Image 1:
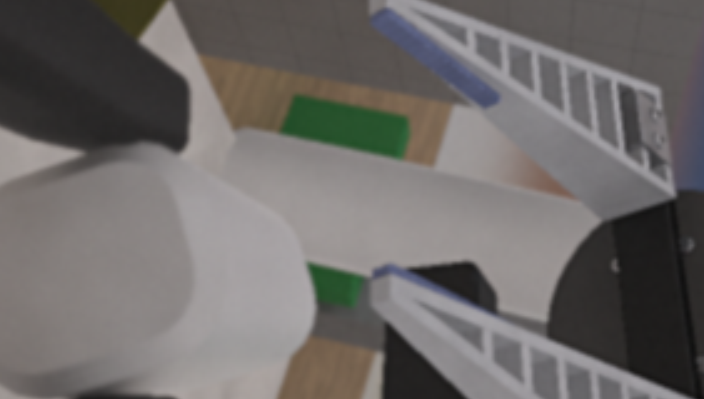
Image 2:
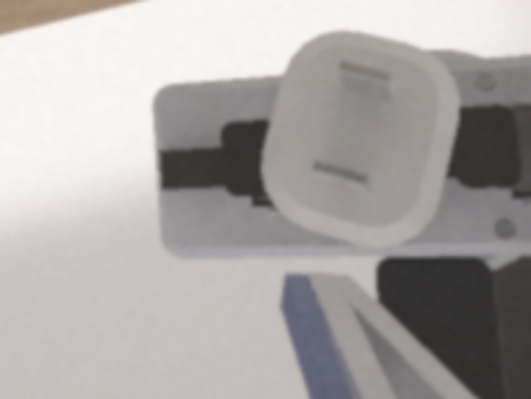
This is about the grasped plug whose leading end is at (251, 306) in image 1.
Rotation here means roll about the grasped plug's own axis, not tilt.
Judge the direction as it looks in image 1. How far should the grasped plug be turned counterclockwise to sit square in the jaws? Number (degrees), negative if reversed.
-19
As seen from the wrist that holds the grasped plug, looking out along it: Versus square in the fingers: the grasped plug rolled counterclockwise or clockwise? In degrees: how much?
19° counterclockwise
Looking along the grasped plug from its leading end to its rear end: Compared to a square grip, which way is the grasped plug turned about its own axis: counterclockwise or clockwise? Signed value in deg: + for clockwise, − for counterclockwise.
19
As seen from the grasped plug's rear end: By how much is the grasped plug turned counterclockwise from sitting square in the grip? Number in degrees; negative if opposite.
19
